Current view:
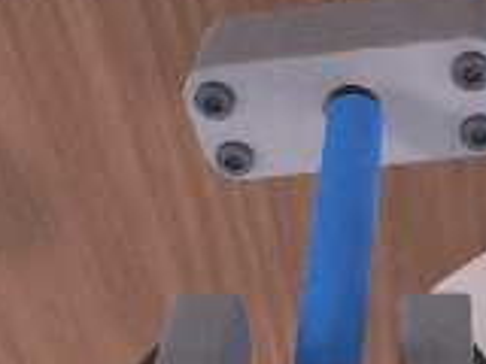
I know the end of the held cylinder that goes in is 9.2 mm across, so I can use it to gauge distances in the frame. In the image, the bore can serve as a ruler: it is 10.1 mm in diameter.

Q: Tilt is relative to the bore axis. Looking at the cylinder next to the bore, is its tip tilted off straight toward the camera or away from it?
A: Its tip is tilted off toward the camera.
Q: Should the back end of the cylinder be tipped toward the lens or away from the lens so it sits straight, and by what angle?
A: Toward the lens, 14°
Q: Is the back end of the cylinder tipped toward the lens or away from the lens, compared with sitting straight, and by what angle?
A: Away from the lens, 14°
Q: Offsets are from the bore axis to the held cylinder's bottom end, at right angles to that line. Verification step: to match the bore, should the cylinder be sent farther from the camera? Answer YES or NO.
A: YES
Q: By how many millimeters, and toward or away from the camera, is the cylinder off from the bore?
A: 3 mm toward the camera.
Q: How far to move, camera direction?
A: 3 mm away from the camera.
